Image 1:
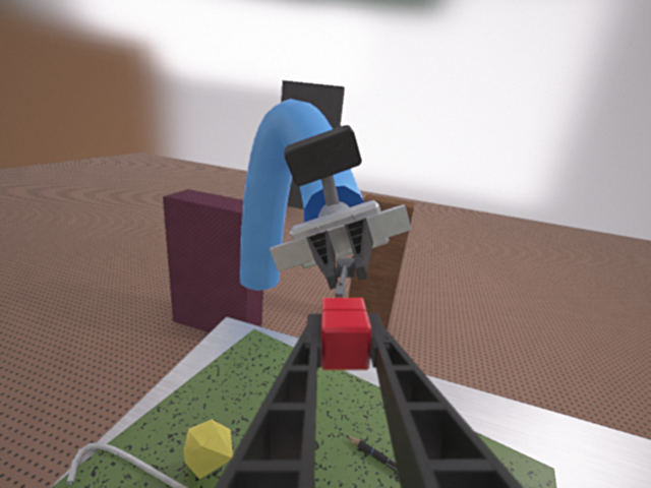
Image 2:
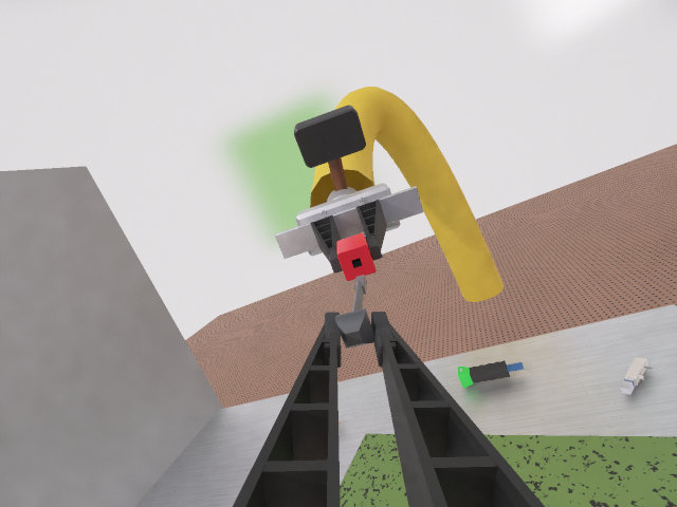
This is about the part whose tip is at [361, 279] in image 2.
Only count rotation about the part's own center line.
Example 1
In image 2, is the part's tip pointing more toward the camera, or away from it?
Away
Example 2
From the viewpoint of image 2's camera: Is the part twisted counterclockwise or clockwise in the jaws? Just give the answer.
Counterclockwise
